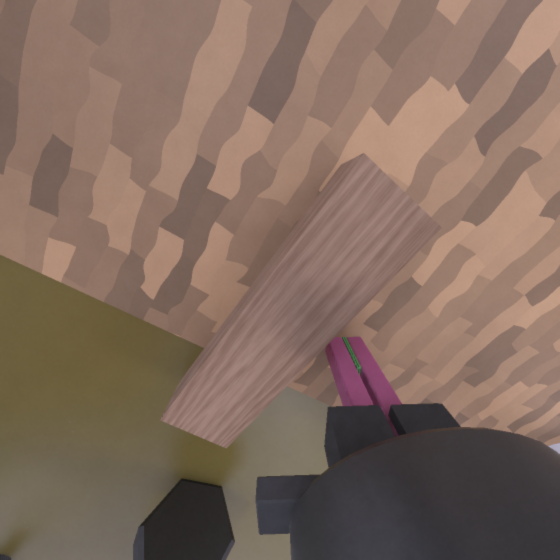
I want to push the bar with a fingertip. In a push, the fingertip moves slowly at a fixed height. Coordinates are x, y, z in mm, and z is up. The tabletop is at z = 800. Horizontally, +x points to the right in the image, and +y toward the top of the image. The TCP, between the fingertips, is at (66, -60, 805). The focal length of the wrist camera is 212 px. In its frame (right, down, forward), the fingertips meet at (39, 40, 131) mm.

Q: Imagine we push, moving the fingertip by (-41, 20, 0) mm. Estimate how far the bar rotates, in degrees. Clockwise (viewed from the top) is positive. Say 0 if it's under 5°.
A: 0
